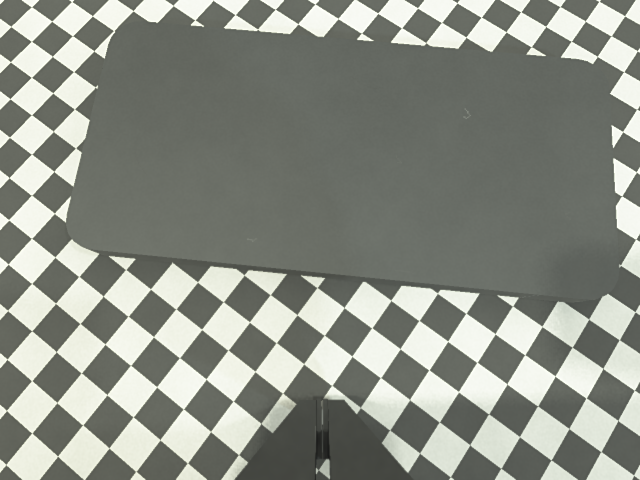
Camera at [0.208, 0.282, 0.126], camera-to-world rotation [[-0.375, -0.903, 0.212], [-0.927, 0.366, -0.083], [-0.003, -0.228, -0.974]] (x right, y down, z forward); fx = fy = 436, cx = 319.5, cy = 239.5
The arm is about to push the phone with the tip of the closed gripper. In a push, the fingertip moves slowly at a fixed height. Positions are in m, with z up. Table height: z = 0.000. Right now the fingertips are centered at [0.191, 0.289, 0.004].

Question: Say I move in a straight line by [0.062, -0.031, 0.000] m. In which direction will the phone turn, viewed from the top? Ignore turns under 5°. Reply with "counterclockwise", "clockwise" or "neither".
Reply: neither

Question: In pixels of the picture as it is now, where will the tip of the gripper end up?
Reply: [340, 167]
